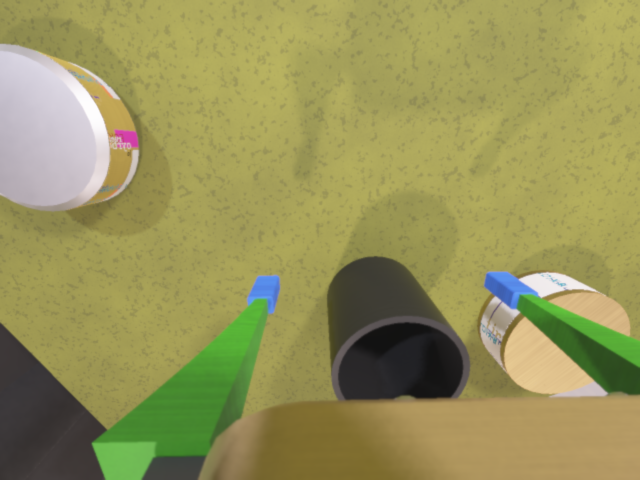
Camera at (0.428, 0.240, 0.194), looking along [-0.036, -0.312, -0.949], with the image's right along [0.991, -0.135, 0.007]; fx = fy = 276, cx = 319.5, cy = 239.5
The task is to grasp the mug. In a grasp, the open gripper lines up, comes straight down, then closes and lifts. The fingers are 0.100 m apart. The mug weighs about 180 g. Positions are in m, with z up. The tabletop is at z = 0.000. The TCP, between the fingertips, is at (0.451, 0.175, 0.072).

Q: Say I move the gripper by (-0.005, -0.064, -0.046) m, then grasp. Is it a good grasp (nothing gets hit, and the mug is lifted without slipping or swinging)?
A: Yes.

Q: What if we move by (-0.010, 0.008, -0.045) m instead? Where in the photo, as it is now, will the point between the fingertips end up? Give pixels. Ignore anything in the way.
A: (350, 239)

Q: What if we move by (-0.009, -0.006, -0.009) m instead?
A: (362, 285)

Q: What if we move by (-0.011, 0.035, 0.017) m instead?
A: (358, 223)

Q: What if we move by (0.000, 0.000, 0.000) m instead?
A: (381, 281)

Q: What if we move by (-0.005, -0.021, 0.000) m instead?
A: (374, 319)

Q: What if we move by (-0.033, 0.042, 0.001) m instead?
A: (301, 207)
